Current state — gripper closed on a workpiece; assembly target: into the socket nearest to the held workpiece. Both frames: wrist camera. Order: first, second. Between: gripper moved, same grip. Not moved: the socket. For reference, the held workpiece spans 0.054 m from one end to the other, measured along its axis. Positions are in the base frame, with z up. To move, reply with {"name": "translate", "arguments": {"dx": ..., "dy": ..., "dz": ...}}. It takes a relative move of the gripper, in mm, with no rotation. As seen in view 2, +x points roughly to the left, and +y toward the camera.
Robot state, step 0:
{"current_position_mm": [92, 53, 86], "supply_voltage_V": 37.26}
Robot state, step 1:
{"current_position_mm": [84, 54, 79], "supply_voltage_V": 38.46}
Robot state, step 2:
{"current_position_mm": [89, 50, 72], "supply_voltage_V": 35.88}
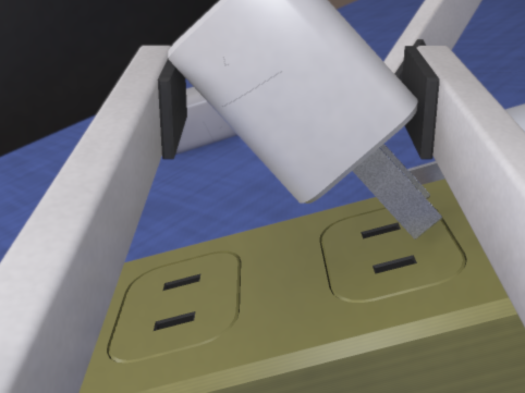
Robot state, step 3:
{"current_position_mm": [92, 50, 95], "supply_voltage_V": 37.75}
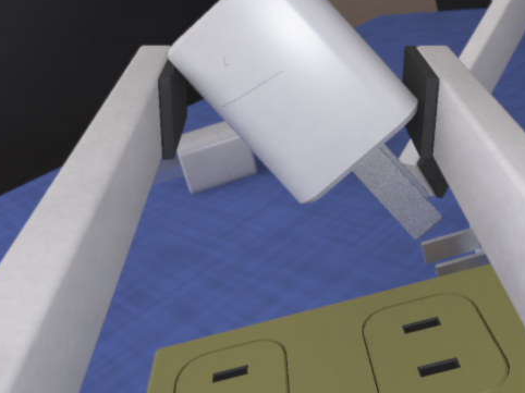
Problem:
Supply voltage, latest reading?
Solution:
37.75 V
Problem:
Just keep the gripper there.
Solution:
{"name": "translate", "arguments": {"dx": 0, "dy": 0, "dz": 0}}
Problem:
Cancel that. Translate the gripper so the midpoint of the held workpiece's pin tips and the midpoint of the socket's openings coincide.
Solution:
{"name": "translate", "arguments": {"dx": 5, "dy": 1, "dz": -27}}
